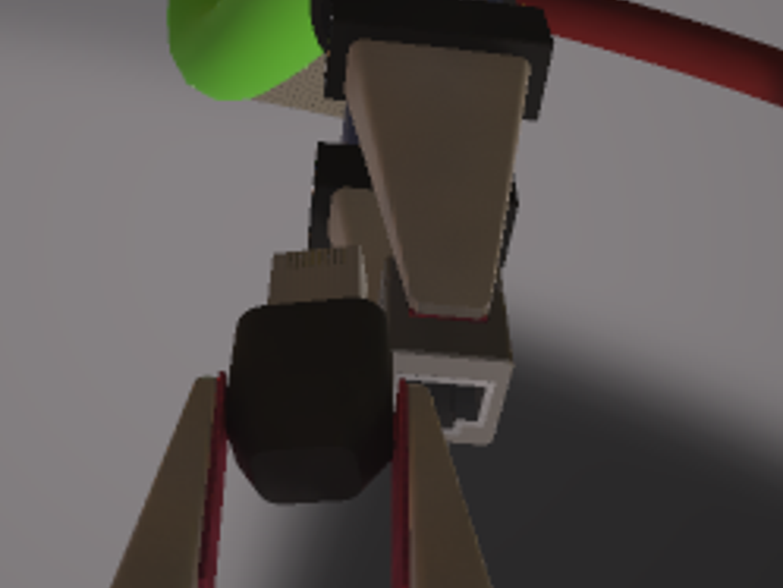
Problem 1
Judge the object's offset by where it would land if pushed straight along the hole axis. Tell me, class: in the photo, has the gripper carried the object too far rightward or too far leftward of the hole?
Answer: It has carried it too far leftward.
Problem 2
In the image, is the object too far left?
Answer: Yes
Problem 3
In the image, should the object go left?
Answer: No
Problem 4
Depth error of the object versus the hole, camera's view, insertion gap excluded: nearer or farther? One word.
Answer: nearer
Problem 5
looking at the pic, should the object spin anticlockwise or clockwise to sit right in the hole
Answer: clockwise
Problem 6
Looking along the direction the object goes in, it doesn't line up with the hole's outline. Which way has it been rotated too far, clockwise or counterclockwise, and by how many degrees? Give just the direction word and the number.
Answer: counterclockwise 14
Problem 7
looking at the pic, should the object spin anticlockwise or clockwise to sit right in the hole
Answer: clockwise
